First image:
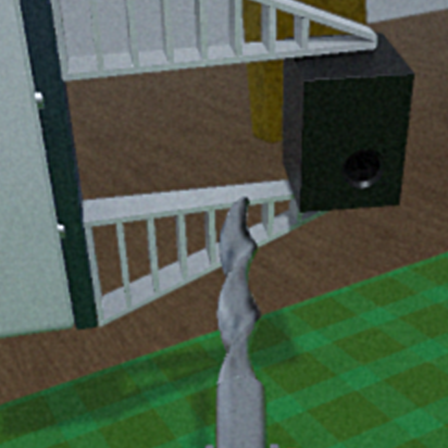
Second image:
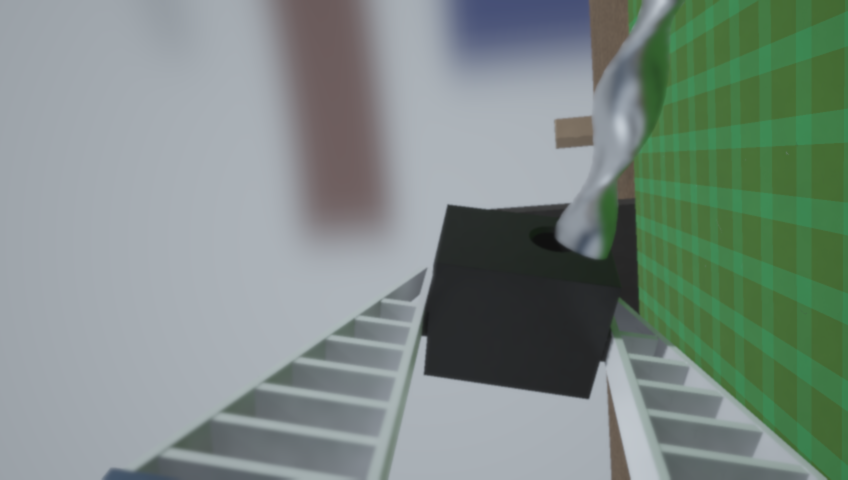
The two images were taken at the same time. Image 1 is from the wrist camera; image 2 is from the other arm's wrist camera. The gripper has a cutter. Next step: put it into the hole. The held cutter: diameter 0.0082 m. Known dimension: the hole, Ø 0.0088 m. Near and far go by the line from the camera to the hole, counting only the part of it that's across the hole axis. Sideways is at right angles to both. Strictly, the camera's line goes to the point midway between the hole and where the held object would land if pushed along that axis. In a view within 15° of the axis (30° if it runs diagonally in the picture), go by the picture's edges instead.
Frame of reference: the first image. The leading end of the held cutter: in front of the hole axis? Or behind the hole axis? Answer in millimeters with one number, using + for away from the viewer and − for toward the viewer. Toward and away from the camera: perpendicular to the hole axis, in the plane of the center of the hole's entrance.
-12
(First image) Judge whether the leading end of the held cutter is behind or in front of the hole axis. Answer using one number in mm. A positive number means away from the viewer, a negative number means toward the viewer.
-12
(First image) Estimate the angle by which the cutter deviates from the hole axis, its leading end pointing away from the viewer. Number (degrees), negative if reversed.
-1
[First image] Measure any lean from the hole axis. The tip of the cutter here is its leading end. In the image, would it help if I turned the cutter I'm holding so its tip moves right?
No
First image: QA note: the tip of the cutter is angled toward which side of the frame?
Right
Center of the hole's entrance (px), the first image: (363, 168)
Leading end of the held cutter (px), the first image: (238, 210)
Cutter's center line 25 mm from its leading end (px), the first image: (239, 282)
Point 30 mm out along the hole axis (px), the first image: (398, 235)
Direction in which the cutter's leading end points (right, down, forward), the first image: [0.00, -0.59, 0.81]
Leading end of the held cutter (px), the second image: (580, 245)
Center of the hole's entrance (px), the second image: (554, 238)
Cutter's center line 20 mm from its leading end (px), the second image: (621, 119)
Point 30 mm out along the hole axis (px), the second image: (584, 97)
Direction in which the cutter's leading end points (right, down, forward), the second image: [-0.10, 0.80, 0.59]
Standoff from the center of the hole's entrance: 17 mm
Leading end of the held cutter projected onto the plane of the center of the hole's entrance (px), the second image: (558, 336)
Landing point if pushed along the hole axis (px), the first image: (230, 173)
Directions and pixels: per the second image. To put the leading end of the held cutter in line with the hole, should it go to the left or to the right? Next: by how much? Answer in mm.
4 mm left
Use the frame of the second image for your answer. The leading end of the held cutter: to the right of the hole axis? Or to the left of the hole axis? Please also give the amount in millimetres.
4 mm right
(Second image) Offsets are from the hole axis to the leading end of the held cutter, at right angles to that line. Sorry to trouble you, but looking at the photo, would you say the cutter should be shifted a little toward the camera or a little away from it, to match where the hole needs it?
away
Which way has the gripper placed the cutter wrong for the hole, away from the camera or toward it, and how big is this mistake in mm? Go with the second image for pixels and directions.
Toward the camera, 32 mm.
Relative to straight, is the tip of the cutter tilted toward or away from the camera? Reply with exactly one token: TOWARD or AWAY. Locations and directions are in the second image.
AWAY
